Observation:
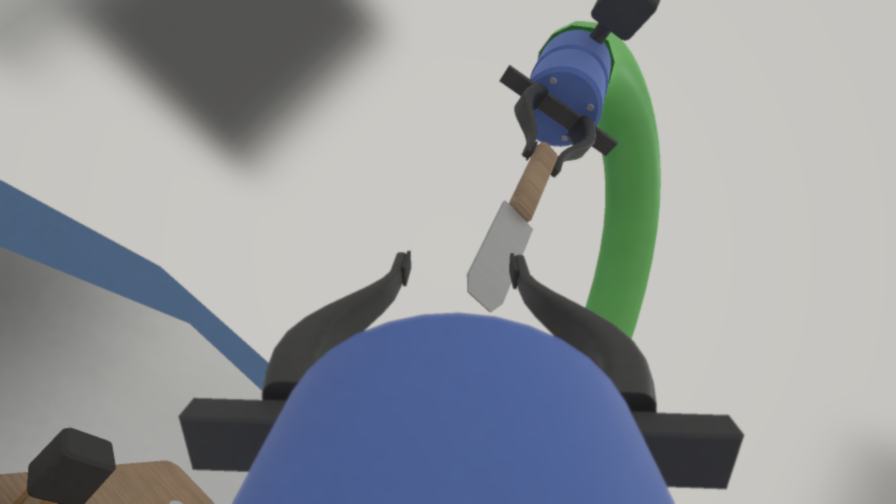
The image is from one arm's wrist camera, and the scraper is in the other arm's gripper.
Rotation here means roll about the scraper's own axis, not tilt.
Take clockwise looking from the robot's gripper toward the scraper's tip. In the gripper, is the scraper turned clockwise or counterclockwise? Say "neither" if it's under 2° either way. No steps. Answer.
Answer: Counterclockwise
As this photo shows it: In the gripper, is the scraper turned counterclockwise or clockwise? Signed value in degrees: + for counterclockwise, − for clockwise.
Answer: -15
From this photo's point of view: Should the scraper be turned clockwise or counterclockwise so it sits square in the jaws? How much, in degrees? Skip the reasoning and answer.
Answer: 15° counterclockwise
